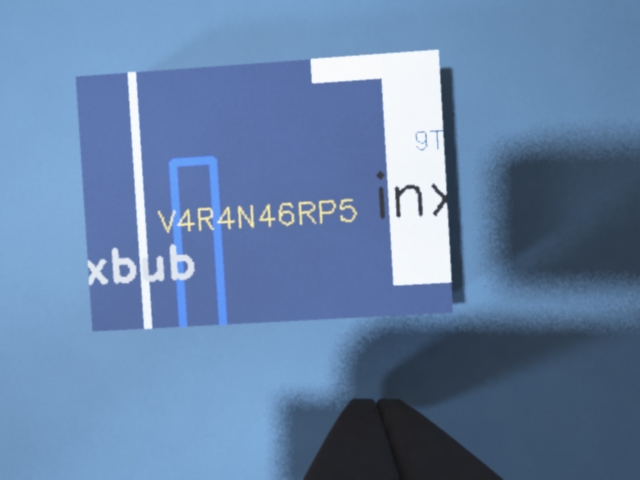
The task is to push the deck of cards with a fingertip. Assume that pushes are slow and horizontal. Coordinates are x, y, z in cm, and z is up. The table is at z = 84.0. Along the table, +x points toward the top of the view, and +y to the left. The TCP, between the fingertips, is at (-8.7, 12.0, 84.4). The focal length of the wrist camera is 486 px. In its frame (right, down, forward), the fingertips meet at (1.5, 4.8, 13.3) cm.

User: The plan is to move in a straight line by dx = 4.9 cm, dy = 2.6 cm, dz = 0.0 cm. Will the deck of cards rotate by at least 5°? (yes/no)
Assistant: no
